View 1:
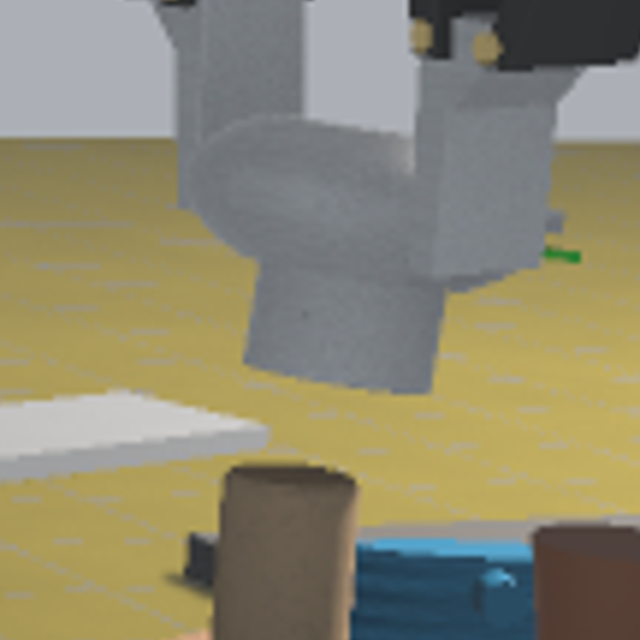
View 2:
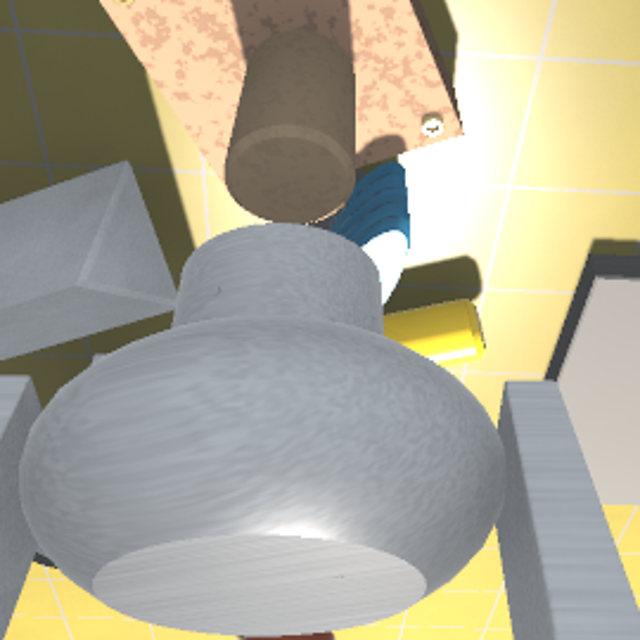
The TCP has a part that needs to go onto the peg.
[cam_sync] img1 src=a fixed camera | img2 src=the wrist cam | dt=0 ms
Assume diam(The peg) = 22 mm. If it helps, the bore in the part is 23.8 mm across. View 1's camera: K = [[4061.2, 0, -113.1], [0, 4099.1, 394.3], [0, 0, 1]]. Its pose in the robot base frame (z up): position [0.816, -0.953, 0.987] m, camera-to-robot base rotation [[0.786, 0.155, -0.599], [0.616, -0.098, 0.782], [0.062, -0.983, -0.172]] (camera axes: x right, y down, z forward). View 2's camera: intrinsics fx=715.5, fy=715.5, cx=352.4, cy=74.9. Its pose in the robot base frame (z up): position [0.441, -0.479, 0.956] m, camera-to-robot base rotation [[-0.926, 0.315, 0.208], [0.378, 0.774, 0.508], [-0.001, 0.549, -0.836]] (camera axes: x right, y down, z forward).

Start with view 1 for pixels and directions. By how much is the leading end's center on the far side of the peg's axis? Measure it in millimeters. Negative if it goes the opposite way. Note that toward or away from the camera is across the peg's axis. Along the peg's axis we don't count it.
+3.9
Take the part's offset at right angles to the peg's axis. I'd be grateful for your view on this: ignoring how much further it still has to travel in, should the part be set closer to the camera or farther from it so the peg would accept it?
closer
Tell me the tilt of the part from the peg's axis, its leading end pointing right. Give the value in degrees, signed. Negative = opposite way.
-5
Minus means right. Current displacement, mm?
-5.7 mm
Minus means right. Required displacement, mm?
5.7 mm
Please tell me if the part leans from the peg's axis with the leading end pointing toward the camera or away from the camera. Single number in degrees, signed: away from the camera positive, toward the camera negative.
-5
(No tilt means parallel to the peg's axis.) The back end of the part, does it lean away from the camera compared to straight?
Yes
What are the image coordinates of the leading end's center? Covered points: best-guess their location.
(336, 378)
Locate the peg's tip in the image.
(292, 474)
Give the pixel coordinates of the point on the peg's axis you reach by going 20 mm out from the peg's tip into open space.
(302, 349)
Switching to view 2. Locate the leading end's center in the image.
(282, 284)
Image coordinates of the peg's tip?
(289, 182)
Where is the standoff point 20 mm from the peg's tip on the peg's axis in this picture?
(278, 277)
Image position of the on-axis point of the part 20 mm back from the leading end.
(273, 416)
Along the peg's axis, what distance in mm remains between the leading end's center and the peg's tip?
15.2 mm
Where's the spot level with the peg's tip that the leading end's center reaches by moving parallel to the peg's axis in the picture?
(289, 213)
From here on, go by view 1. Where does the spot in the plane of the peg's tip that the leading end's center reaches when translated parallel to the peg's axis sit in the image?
(328, 472)
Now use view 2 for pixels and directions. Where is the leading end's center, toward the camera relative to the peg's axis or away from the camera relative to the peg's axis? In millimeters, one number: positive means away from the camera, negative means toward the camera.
+6.9
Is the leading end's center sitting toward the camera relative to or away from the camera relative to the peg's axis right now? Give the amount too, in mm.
6.9 mm away
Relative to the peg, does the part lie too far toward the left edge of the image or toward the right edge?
It lies too far toward the right edge.
